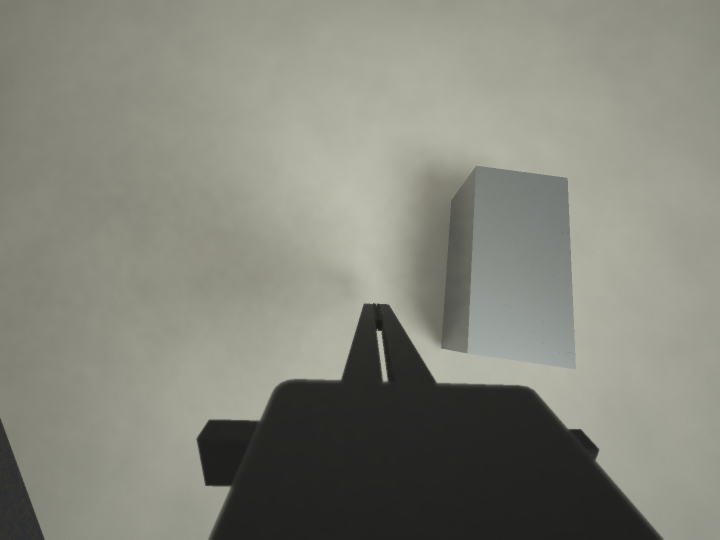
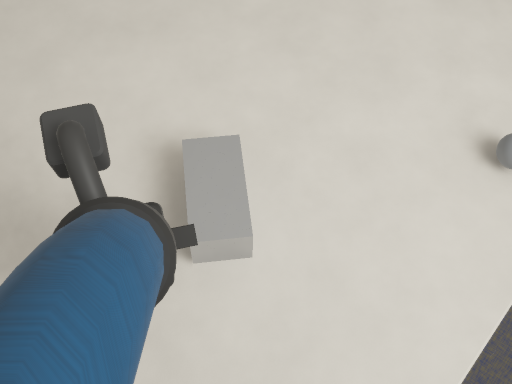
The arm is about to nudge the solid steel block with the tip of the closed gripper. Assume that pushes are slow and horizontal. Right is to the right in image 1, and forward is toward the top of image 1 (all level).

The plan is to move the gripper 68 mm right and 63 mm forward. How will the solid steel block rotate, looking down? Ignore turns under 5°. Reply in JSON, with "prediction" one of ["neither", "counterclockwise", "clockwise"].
{"prediction": "clockwise"}

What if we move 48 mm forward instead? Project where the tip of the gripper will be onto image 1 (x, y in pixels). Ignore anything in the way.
(374, 221)
